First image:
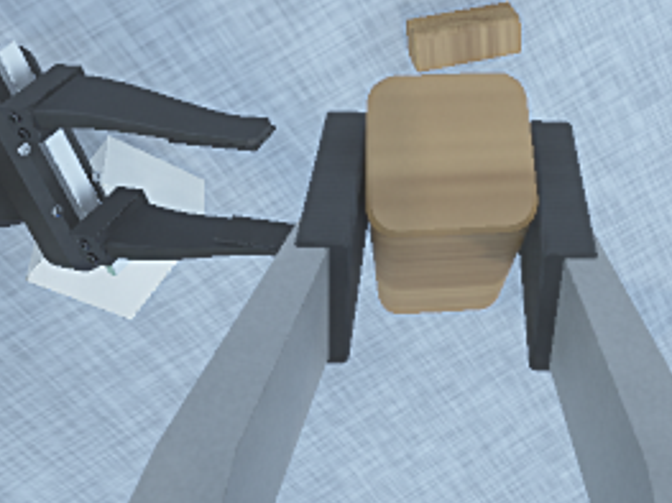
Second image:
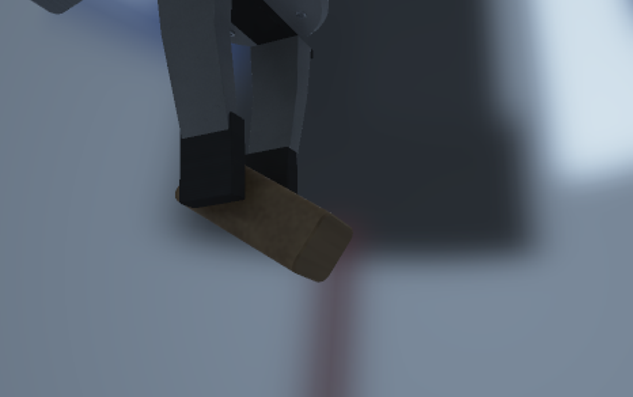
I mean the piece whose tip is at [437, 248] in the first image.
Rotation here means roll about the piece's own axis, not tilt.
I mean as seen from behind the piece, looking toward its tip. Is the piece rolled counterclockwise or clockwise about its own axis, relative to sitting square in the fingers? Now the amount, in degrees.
counterclockwise, 5 deg
